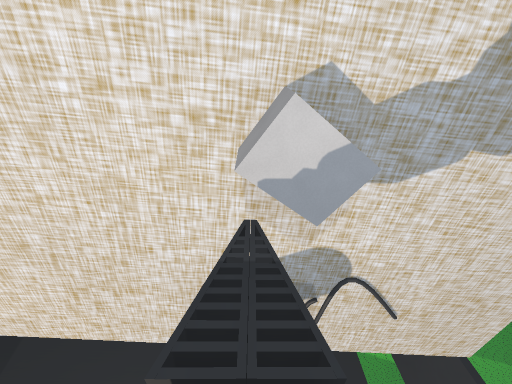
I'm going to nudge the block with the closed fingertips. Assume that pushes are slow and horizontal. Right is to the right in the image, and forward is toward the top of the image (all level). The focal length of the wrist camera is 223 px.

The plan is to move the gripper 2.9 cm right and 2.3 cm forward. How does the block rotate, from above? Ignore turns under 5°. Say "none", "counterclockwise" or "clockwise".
counterclockwise
